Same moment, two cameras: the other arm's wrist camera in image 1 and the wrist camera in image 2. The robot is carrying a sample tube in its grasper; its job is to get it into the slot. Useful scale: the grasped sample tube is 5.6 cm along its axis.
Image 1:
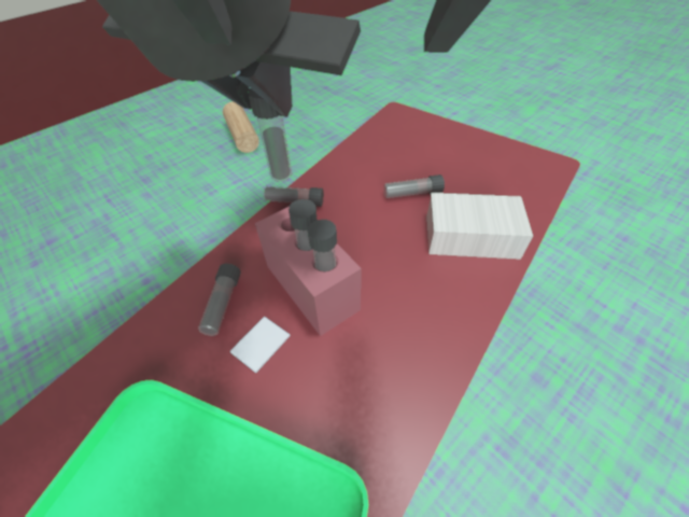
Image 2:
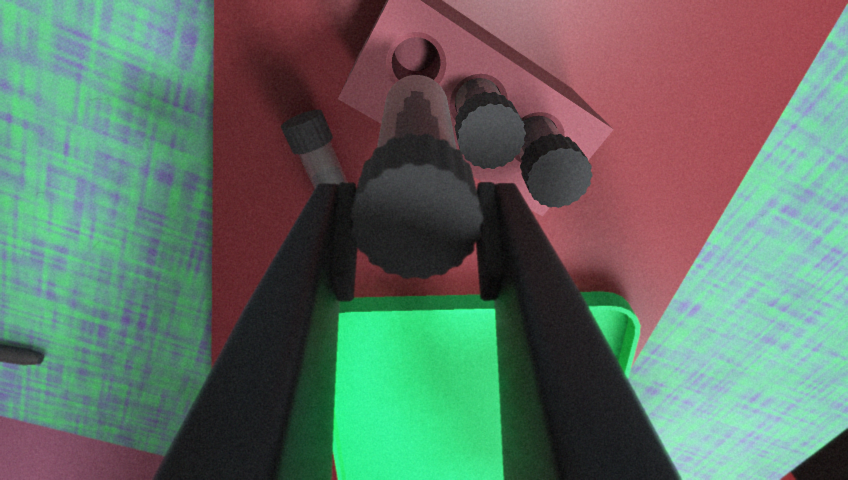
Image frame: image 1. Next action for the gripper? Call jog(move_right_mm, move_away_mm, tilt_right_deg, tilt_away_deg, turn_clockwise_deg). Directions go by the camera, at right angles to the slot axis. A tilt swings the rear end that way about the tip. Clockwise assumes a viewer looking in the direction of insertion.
jog(0.0, 0.0, 0, 0, 0)
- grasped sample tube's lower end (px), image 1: (281,175)
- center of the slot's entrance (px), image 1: (290,222)
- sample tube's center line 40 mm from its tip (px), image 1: (270,118)
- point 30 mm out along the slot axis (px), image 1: (284,191)
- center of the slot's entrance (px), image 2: (416,64)
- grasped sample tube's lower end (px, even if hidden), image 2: (416,106)
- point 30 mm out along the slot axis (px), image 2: (416,90)
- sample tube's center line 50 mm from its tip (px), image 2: (416,205)
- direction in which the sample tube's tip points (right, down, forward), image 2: [-0.01, -0.52, 0.85]
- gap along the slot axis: 43.4 mm
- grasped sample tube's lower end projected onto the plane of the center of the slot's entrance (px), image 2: (416,64)
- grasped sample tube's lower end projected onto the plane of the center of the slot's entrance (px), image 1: (290,222)
